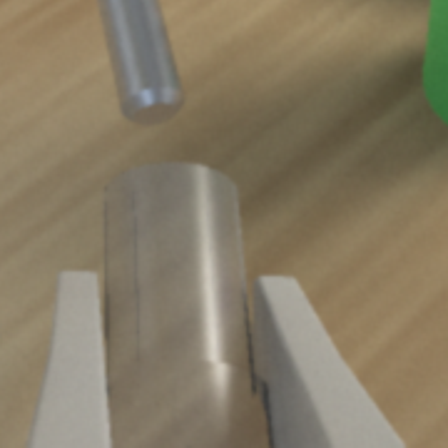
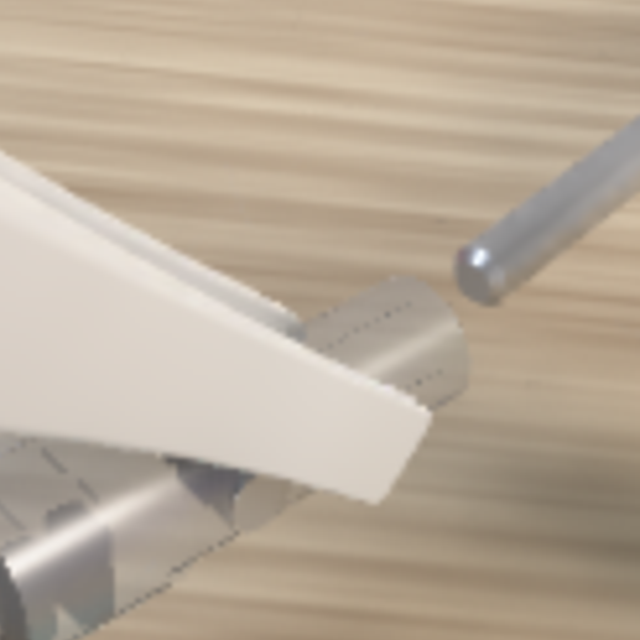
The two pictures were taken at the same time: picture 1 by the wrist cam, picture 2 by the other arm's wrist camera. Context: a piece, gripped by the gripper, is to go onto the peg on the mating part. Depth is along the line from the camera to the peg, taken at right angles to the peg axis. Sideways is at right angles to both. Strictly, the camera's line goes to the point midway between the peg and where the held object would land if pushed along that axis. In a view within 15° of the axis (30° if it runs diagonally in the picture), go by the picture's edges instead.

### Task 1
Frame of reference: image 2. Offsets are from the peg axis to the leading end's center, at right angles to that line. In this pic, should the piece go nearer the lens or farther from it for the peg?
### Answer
Nearer

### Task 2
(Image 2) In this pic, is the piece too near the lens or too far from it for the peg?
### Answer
Too far

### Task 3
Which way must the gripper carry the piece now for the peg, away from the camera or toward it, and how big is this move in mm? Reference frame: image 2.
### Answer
Toward the camera, 2.0 mm.

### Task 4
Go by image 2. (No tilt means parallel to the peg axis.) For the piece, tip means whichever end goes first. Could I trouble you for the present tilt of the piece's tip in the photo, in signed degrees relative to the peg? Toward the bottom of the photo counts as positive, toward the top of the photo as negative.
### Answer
+8°

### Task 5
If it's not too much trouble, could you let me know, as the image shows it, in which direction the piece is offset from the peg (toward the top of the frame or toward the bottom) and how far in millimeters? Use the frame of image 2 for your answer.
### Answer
Toward the bottom of the frame, 1.6 mm

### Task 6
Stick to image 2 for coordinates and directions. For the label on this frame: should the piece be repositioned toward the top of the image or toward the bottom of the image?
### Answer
Top

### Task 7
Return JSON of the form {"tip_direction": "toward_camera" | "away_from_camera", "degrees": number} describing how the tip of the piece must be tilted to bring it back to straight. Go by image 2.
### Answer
{"tip_direction": "away_from_camera", "degrees": 6}
